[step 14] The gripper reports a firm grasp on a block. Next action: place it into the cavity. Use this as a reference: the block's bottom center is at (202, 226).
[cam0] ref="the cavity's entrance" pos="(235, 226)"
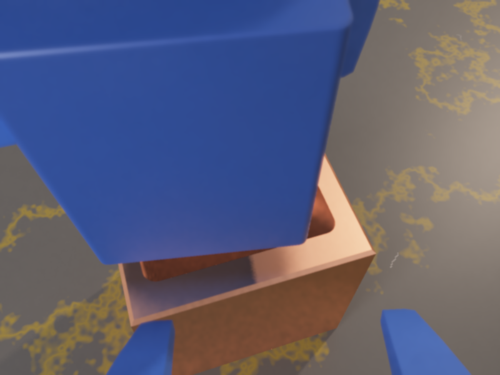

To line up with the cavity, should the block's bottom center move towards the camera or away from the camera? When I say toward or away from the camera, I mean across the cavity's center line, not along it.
Away

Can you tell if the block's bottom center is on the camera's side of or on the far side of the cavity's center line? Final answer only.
Camera's side

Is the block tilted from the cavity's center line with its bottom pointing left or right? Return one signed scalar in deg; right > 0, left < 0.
+2.7

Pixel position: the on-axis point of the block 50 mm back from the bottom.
(171, 79)

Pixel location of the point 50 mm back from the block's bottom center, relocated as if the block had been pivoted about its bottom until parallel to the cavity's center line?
(187, 63)

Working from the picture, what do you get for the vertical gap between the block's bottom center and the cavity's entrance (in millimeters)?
9 mm

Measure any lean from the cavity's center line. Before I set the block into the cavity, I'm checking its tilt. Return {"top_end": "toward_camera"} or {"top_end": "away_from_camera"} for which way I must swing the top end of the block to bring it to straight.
{"top_end": "away_from_camera"}

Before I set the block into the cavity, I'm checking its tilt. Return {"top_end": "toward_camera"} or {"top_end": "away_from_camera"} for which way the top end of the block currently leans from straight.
{"top_end": "toward_camera"}

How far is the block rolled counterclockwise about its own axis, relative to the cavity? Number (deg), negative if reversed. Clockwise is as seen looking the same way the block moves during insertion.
-12.1

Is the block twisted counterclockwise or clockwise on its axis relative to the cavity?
Clockwise

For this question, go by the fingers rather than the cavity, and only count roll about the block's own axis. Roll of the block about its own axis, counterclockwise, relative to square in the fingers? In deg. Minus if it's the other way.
-11.9

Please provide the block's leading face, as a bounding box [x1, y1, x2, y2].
[99, 188, 308, 266]

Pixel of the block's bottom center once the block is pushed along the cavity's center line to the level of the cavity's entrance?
(204, 243)

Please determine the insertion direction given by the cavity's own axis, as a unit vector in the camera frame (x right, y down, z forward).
[-0.03, 0.55, 0.83]

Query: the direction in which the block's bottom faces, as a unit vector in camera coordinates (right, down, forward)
[0.01, 0.50, 0.87]

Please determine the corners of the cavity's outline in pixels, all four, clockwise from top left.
(131, 223), (314, 176), (339, 229), (145, 285)

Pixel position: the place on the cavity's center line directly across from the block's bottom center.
(236, 208)

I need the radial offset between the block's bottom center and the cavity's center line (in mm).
9 mm
